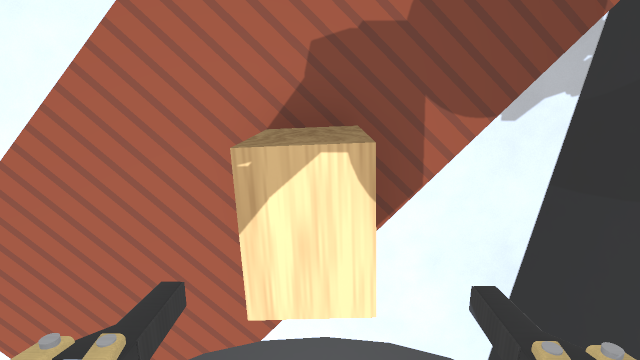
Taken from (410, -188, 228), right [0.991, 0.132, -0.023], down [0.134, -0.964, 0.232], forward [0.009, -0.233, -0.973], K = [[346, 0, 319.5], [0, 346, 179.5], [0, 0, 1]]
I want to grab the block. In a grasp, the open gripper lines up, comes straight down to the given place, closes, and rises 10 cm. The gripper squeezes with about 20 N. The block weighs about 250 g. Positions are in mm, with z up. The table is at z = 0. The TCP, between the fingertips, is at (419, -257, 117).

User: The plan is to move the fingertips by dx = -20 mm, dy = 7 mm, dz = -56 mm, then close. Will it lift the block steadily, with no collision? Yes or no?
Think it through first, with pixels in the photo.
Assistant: Open fingertips: (190, 217) and (389, 218)
Their height above the table: 61 mm
Way in: clear.
The fingers overlap it by 26 mm from their tips.
Width at the pads: 59 mm
Once gripped, the pads press on it head-on.
Weight: about 250 g
Center of mass: (311, 206), 1 mm horizontally from the middle of where it's gripped
The pads can hold that.
Answer: Yes

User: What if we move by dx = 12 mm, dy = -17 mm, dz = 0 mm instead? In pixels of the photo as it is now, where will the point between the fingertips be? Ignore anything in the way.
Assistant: (352, 340)
